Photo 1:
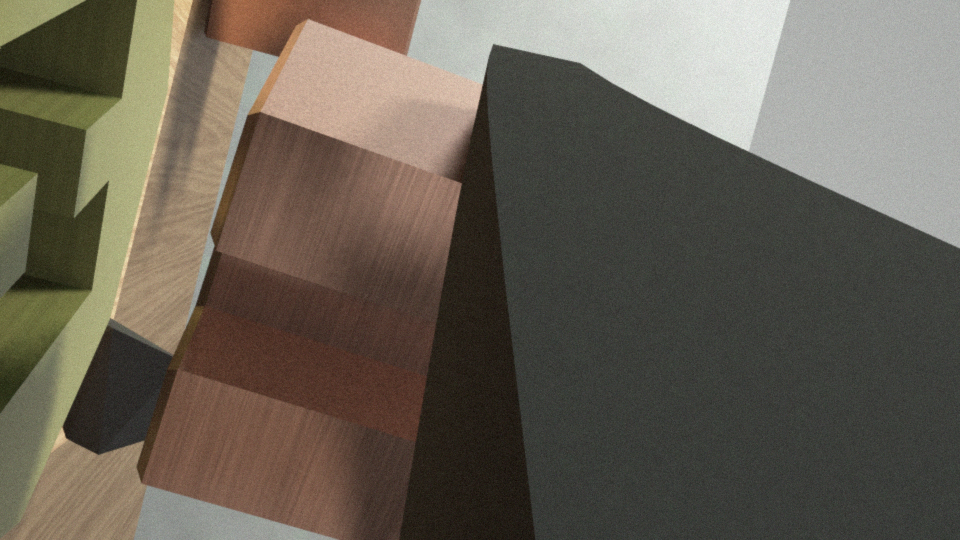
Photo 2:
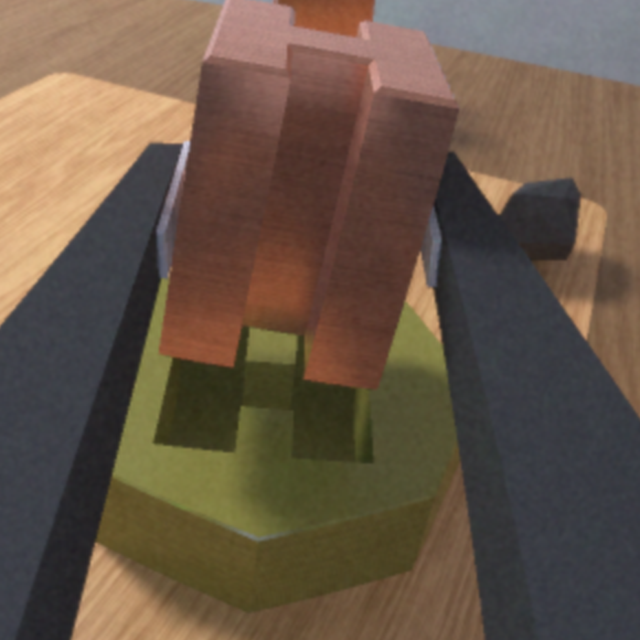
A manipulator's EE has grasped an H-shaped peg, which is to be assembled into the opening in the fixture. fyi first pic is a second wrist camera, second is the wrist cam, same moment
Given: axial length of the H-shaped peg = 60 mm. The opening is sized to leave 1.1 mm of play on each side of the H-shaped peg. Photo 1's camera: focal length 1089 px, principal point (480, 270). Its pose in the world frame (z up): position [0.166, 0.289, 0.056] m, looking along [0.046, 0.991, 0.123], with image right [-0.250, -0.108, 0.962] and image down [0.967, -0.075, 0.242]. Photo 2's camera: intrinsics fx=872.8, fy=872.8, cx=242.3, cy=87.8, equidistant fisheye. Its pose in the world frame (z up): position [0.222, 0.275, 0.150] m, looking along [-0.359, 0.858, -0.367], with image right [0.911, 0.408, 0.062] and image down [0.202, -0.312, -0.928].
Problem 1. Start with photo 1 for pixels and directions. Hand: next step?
Swing the H-shaped peg's back end 4.5° up in the image and 3.8° closer to the camera, pivoting on its leading end. Shift the H-shaped peg 0.0013 m down in the image and 0.0011 m closer to the camera. Then guide it straight in.
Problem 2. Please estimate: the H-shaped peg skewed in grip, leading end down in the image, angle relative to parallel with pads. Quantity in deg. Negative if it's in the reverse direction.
-9.1
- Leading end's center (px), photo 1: (223, 226)
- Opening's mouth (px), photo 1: (57, 197)
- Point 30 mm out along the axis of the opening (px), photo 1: (325, 264)
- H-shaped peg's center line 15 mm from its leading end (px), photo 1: (350, 268)
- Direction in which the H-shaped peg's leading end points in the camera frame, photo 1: [-0.93, -0.32, -0.19]
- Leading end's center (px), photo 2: (272, 315)
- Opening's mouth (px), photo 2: (269, 384)
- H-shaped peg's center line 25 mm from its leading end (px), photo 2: (295, 211)
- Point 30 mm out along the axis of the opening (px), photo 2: (280, 271)
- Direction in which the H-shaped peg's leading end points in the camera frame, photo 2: [-0.16, 0.93, 0.34]
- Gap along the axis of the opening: 0.0179 m
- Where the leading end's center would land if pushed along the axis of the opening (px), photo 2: (265, 380)
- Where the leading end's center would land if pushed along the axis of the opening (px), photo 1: (62, 186)
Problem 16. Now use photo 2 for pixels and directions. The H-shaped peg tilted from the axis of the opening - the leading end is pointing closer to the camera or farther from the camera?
Closer
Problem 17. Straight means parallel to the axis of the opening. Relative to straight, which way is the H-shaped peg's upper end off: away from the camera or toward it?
Its upper end is off away from the camera.
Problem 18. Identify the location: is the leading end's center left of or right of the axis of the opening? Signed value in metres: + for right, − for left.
-0.0008
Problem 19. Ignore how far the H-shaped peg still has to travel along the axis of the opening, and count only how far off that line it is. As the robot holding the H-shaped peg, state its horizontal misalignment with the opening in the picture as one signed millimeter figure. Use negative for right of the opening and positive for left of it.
+0.8 mm
